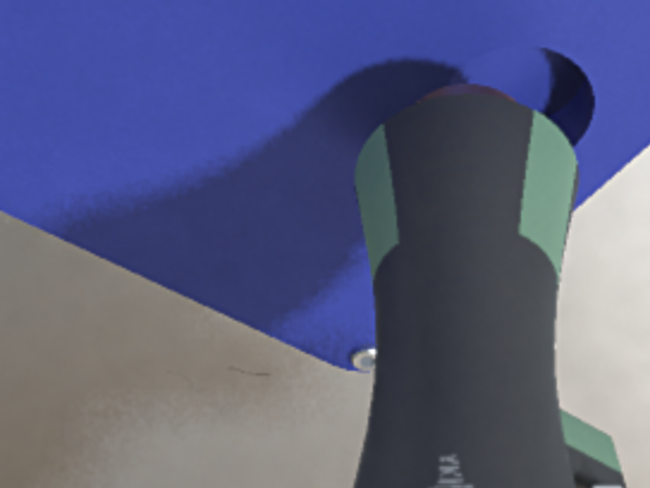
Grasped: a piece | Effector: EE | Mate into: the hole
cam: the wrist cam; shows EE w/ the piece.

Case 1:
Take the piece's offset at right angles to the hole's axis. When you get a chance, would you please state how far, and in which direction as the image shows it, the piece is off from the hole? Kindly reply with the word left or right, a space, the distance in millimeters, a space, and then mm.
left 6.7 mm
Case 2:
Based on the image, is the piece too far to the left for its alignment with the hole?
Yes
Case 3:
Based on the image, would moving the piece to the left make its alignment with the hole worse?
Yes
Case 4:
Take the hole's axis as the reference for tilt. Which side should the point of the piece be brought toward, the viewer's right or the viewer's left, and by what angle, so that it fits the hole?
The viewer's left, 3°
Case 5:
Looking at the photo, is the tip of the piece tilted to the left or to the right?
To the right.
